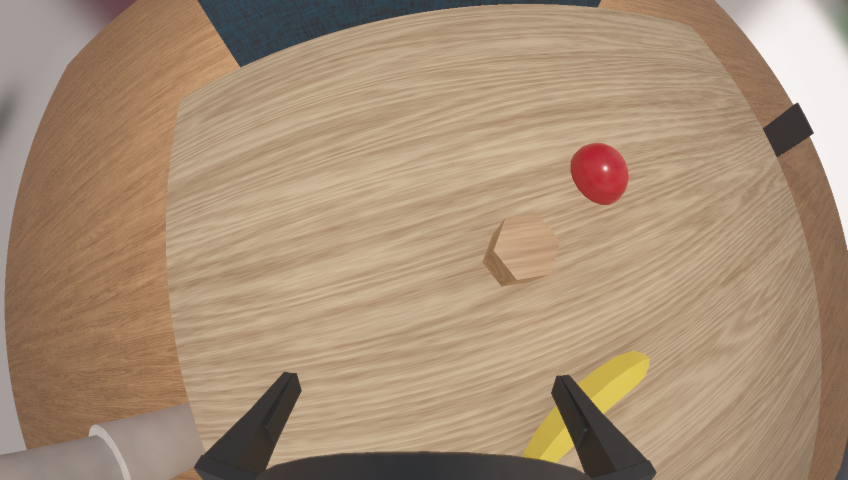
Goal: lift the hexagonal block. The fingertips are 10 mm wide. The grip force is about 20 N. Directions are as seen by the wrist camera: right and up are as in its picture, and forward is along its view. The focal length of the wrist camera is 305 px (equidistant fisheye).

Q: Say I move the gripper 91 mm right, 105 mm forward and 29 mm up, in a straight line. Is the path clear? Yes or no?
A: No

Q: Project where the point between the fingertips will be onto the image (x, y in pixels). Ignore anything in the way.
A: [551, 276]

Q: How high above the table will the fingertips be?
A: -9 mm

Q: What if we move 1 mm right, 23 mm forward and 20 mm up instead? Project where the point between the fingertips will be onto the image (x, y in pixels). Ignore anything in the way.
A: [427, 323]

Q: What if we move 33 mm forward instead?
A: [425, 358]

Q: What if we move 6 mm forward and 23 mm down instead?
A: [426, 432]

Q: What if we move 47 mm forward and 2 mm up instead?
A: [425, 344]
